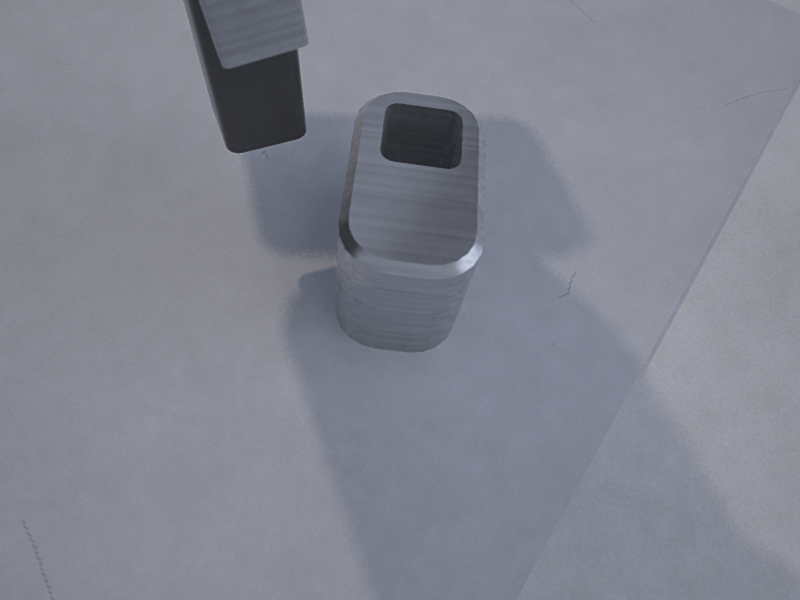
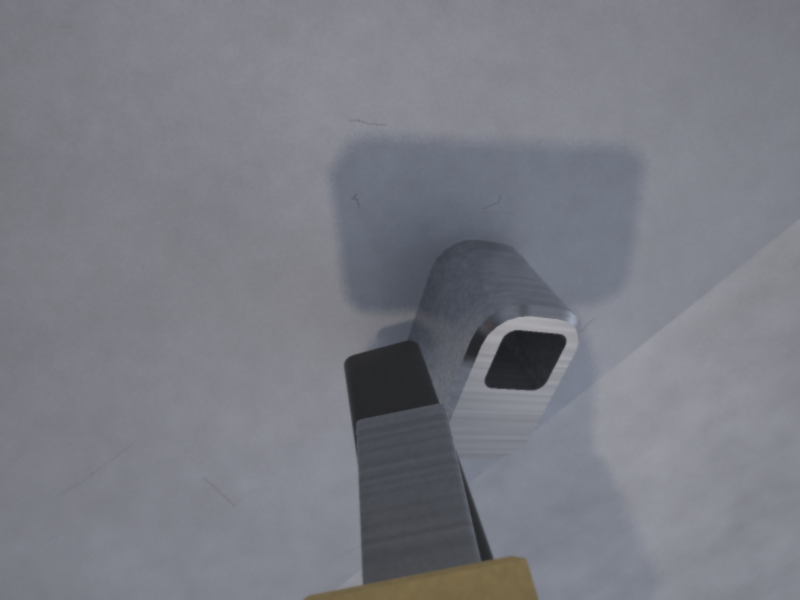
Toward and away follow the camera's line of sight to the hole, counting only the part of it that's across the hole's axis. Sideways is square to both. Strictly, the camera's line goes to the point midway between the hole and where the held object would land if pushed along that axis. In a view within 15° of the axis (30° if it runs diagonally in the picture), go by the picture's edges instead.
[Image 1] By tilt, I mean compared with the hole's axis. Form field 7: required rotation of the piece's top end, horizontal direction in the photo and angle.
Right, 3°

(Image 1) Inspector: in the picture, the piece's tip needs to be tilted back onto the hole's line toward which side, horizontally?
Left

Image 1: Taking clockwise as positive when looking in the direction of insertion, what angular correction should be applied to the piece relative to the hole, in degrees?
26°

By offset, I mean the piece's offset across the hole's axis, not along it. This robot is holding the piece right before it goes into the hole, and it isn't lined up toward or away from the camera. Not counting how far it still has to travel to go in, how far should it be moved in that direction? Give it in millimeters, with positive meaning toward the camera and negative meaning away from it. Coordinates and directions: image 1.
-1 mm

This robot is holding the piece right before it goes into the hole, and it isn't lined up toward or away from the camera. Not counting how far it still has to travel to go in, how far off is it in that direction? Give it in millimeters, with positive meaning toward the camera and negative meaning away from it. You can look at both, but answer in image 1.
+1 mm

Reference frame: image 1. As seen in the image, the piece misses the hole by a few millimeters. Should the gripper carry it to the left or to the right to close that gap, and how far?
To the right, 31 mm

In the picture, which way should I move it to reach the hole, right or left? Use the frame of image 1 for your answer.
right
